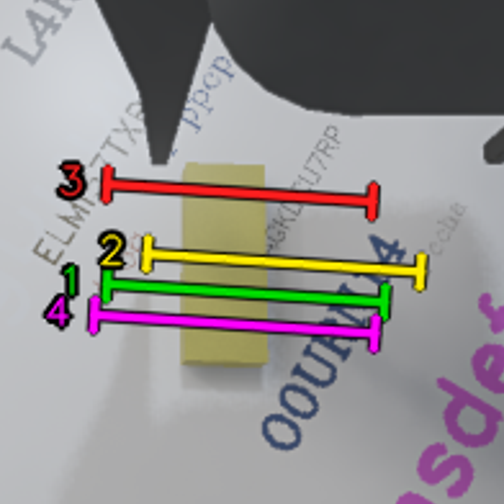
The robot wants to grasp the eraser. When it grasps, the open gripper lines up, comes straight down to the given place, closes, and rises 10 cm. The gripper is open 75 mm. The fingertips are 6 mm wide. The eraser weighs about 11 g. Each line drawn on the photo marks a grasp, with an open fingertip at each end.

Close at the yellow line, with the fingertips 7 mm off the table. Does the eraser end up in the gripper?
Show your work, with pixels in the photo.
Open fingertips: (147, 253) and (420, 271)
Way in: clear.
The fingers overlap it by 5 mm from their tips.
Width at the pads: 21 mm
Once gripped, the pads press on it head-on.
Weight: about 11 g
Center of mass: (222, 264), 1 mm horizontally from the middle of where it's gripped
The pads can hold that.
Answer: Yes.
